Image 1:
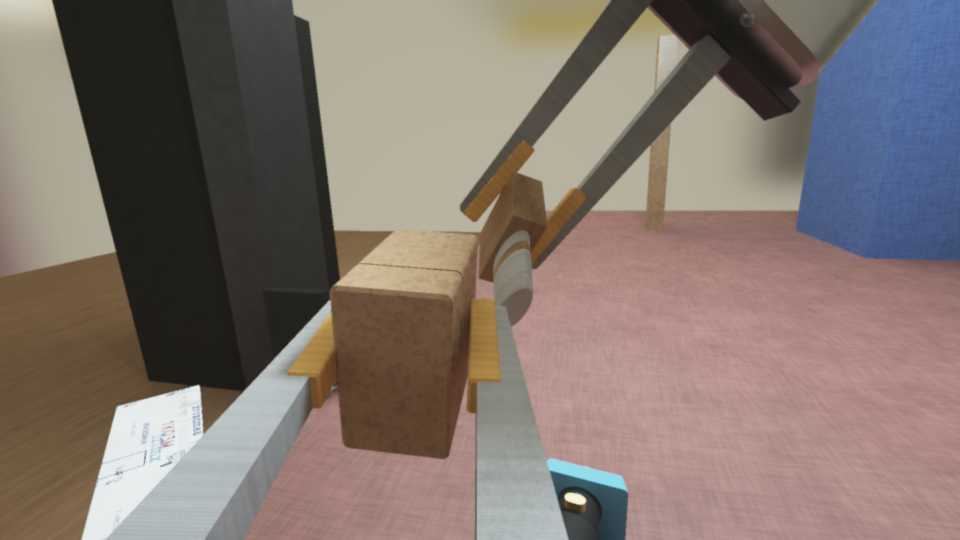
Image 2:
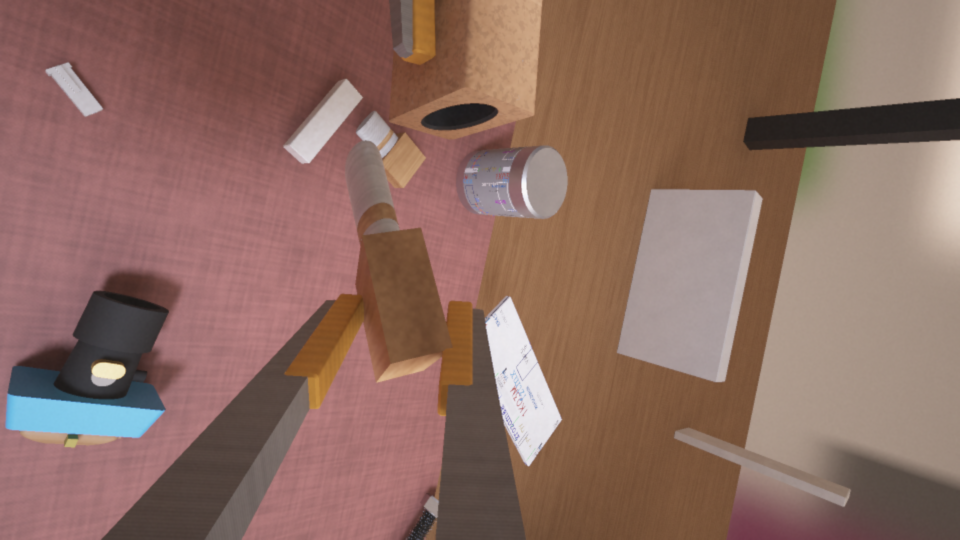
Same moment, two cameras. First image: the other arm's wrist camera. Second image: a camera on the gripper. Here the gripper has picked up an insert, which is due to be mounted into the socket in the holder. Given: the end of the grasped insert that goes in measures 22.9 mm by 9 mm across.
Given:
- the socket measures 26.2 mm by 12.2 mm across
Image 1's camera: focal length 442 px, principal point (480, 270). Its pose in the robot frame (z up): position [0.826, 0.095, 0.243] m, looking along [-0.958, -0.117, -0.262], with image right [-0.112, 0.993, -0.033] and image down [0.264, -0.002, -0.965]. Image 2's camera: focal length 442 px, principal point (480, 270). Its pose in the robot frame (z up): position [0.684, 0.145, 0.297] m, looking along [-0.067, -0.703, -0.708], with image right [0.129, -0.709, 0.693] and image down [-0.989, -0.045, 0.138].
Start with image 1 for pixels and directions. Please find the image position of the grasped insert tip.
(512, 310)
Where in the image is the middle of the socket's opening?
(434, 296)
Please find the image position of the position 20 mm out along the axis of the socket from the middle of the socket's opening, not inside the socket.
(447, 271)
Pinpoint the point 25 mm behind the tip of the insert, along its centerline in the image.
(510, 254)
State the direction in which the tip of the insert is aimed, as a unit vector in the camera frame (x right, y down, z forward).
[-0.03, 0.71, -0.70]
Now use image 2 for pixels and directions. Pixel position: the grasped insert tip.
(362, 166)
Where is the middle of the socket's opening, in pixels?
(457, 118)
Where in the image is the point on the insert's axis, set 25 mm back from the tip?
(384, 258)
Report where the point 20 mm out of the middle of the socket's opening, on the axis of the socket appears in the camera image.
(452, 194)
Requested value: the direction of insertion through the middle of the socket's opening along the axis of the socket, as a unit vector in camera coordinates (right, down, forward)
[0.07, -1.00, -0.01]
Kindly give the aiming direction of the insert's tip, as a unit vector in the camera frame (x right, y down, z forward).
[-0.27, -0.93, 0.26]
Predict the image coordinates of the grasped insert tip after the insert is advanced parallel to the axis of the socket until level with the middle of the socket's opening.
(366, 103)
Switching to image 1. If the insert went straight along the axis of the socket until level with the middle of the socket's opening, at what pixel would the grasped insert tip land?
(510, 335)
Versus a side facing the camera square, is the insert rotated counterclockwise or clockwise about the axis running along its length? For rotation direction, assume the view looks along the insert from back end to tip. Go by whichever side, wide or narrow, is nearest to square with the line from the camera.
Counterclockwise
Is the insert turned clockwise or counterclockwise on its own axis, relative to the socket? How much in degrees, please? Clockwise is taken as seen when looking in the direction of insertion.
Counterclockwise, 20 degrees
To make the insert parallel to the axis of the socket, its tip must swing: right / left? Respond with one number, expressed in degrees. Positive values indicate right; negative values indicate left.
-10
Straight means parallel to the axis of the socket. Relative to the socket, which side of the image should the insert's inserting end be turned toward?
Left
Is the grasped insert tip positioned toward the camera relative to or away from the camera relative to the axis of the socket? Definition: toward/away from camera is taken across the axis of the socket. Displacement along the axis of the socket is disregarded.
Away
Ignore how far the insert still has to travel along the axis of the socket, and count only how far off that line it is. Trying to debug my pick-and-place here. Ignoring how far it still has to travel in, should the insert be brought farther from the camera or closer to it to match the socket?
Closer
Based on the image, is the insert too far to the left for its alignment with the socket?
No
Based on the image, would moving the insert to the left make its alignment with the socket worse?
No
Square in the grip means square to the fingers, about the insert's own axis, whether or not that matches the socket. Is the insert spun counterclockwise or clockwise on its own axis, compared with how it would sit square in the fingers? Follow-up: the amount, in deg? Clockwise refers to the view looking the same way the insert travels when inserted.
Clockwise, 14 degrees
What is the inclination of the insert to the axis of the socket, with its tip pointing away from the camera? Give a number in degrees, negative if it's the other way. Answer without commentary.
23
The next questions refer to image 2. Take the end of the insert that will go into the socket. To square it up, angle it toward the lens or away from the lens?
Toward the lens
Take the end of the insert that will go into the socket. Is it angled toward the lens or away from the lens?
Away from the lens
